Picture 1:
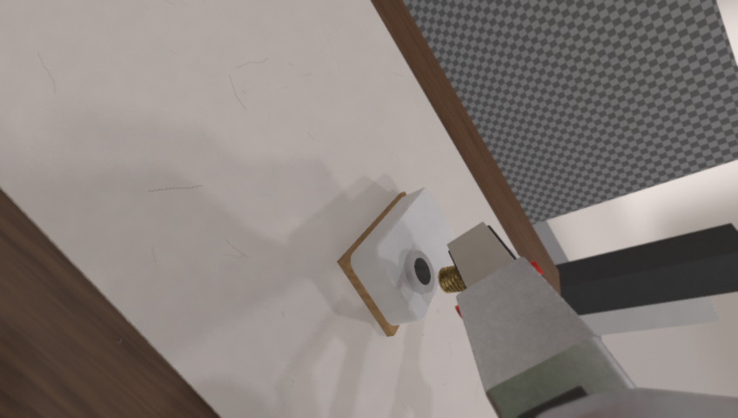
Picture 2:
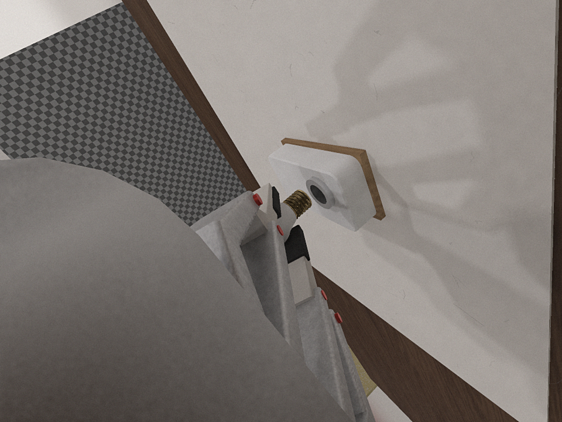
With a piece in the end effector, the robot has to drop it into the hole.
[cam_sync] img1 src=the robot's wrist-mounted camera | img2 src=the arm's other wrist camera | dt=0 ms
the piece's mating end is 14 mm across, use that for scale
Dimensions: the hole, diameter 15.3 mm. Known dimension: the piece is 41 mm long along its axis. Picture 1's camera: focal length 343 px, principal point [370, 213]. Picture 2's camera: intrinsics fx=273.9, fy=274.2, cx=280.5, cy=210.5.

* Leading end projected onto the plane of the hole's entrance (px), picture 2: [317, 187]
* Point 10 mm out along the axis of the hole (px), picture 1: [438, 266]
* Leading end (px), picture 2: [304, 197]
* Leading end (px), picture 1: [445, 280]

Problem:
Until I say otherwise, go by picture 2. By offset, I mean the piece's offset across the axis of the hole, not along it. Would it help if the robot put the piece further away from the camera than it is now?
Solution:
Yes

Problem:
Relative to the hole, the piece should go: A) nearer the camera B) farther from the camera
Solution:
B
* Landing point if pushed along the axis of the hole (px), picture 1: [427, 285]
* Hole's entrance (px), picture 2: [318, 194]

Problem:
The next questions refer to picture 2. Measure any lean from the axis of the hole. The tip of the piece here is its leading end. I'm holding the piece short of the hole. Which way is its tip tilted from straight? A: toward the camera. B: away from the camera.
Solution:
B
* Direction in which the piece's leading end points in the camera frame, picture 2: [0.72, -0.61, 0.34]
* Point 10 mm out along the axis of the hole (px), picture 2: [306, 203]
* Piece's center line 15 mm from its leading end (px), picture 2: [287, 212]
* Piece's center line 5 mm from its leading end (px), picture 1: [453, 279]
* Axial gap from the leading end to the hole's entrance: 11.2 mm
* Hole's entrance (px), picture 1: [422, 271]

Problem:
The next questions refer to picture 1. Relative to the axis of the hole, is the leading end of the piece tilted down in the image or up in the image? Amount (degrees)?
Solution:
4° up

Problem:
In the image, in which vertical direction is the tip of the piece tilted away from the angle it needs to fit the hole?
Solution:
Up
